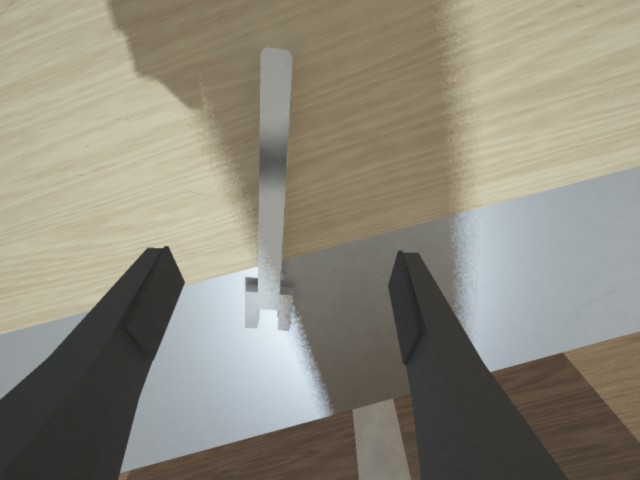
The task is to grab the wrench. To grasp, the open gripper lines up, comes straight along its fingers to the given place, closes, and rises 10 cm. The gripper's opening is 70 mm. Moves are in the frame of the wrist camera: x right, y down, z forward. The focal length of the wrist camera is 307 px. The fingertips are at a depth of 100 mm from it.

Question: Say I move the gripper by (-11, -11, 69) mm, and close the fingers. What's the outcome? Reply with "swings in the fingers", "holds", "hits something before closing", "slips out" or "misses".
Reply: holds
